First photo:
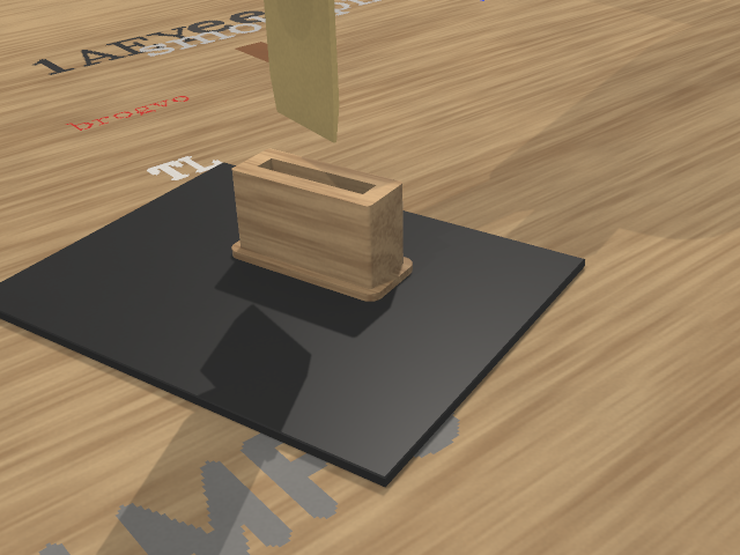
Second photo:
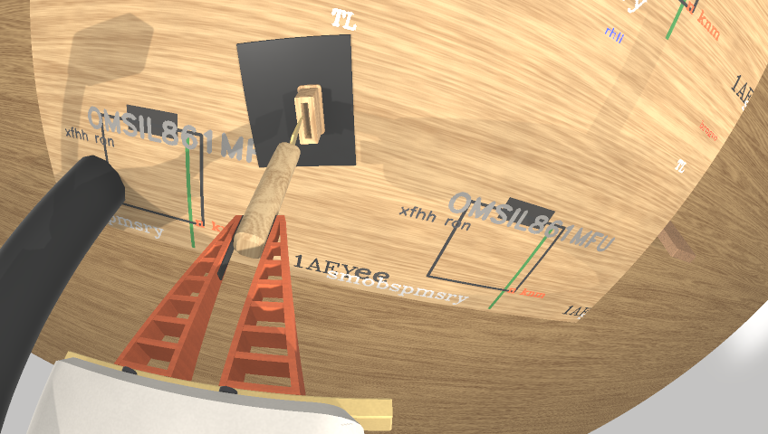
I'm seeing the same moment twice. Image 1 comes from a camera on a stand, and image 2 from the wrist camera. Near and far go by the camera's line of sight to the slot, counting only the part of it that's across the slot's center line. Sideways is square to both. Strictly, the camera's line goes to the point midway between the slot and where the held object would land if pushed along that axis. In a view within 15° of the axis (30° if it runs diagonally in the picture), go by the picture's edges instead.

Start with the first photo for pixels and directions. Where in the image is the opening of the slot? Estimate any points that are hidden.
[315, 175]
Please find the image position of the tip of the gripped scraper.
[305, 126]
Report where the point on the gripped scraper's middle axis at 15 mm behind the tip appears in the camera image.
[300, 55]
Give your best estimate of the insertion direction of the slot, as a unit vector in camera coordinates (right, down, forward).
[0.03, 0.86, 0.51]
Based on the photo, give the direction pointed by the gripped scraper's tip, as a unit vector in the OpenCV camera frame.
[0.03, 0.86, 0.51]
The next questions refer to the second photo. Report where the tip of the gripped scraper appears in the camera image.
[298, 129]
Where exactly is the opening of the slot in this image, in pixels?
[306, 121]
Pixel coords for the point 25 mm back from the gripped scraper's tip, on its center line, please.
[290, 147]
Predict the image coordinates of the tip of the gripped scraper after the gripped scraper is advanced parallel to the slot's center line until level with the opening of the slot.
[302, 122]
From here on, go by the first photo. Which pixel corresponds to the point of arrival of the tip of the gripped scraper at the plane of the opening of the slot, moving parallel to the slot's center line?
[309, 181]
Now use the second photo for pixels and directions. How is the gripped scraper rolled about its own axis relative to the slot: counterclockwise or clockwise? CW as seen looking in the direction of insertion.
Clockwise
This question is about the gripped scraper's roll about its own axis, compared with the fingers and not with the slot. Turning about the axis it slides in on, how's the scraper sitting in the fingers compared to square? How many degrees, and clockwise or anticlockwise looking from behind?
21 degrees clockwise
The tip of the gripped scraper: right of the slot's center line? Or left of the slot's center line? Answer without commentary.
Left
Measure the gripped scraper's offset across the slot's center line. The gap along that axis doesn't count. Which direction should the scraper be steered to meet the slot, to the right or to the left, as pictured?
It should be steered to the right.
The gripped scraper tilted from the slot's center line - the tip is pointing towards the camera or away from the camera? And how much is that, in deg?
0°
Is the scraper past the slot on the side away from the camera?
Yes
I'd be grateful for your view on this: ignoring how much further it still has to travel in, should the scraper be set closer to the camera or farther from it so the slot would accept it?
closer
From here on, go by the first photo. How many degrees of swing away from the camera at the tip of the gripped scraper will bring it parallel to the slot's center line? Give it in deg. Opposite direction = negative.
0
